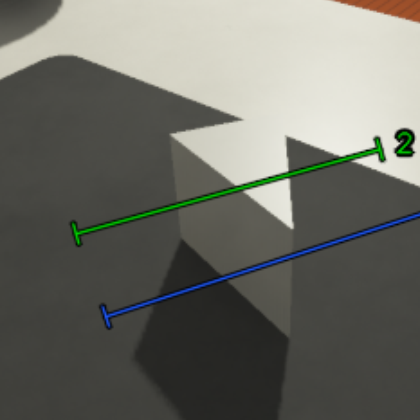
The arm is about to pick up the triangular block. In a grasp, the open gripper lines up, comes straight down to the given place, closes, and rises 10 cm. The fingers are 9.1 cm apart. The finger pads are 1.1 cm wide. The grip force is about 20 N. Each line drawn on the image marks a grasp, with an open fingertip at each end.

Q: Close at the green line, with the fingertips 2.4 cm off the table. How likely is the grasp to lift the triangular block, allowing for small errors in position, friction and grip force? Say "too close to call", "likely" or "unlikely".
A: likely
